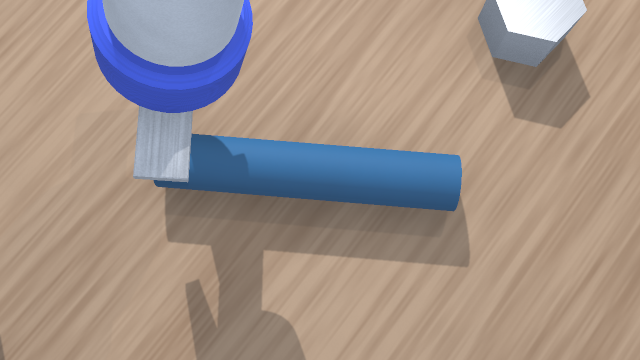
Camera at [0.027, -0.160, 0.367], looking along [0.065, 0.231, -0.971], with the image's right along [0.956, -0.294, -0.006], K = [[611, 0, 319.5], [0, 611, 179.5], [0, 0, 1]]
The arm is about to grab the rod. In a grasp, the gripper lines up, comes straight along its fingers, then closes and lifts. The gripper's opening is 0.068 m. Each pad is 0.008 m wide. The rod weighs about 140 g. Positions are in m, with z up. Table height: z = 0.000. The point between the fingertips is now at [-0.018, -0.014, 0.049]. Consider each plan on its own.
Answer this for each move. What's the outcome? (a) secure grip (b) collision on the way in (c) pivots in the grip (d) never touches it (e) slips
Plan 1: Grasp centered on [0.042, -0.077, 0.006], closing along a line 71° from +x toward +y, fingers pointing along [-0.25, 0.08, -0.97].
a
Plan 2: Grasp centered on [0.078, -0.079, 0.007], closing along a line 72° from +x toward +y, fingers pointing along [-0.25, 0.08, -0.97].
a
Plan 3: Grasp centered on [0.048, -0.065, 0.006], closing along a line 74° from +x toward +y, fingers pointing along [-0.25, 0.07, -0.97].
a
